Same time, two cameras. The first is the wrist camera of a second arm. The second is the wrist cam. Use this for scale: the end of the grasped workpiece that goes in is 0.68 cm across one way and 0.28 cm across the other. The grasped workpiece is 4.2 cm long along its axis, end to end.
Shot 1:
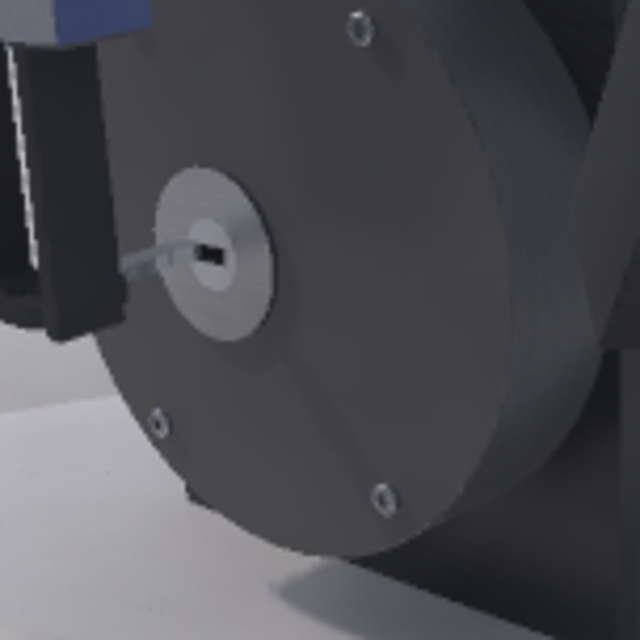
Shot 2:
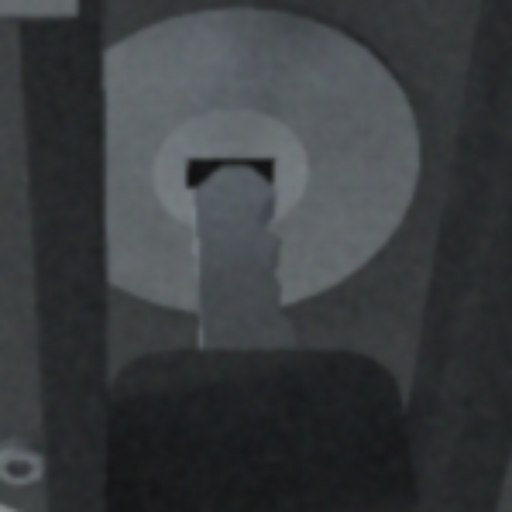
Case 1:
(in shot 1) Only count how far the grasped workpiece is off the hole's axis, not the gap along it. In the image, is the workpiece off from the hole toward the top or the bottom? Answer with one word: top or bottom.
top
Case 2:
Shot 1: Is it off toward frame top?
Yes
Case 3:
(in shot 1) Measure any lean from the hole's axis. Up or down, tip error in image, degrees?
Up 2°
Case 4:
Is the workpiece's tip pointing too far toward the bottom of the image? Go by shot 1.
No
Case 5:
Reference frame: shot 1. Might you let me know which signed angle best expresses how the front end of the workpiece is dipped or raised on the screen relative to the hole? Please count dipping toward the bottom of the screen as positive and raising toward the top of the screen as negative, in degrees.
-2°
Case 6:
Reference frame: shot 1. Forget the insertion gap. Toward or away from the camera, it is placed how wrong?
Too much toward the camera
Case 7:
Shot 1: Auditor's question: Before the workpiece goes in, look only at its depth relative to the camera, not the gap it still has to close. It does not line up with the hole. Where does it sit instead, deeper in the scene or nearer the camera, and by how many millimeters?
Nearer the camera, 1 mm
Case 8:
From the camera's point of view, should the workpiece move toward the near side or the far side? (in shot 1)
Toward the far side.
